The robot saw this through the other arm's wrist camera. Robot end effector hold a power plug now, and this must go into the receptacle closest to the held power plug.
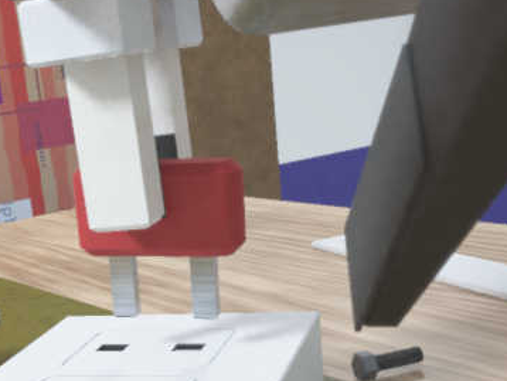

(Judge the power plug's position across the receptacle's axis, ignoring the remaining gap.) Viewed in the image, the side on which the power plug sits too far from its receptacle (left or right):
Right
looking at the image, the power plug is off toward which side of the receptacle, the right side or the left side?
the right side
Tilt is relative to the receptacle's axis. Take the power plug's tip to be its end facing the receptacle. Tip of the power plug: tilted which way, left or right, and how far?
2° to the left
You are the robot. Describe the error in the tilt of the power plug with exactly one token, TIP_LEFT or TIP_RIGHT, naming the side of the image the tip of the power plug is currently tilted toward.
TIP_LEFT
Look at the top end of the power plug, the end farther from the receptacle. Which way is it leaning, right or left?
Right
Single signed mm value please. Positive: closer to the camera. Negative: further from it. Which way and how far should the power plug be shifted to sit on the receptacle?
-4.3
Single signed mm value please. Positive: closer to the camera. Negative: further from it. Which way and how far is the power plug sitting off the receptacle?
4.3
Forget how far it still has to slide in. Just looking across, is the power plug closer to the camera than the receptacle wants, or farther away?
closer
